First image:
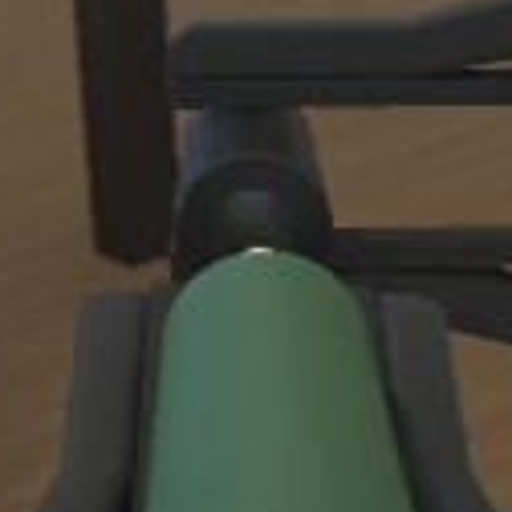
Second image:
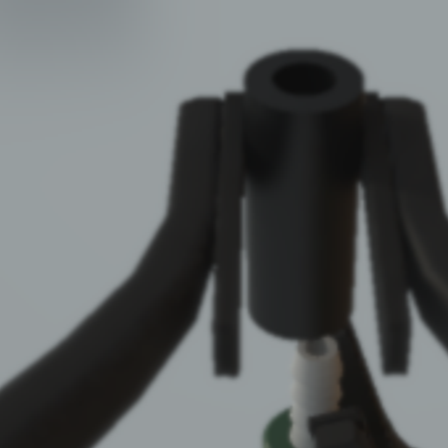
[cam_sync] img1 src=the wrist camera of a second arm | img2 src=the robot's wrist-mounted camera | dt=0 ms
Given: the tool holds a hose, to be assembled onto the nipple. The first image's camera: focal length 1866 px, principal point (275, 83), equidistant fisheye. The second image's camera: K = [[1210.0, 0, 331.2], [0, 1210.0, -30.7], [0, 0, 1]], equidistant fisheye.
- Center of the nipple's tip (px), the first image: (260, 279)
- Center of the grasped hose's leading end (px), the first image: (253, 232)
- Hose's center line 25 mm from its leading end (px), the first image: (248, 153)
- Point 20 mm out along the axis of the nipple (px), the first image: (254, 205)
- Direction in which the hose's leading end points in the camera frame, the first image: [0.03, 0.17, -0.99]
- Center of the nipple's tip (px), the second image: (317, 347)
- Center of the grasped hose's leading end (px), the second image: (300, 306)
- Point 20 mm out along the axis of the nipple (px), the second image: (321, 191)
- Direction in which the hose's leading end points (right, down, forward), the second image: [-0.03, 0.90, 0.44]
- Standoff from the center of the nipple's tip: 5.4 mm
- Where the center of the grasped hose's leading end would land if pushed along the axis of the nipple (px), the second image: (299, 345)
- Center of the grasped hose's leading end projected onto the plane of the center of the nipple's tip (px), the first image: (254, 253)
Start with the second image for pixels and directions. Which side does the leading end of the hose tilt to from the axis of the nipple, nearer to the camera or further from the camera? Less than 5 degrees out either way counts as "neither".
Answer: neither
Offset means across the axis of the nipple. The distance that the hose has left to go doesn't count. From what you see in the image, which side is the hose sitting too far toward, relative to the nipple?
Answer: The left
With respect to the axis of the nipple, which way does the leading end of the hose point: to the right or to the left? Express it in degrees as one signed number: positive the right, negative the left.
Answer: 0
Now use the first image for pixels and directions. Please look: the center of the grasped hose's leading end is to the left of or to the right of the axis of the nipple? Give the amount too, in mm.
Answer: Left, 0.2 mm
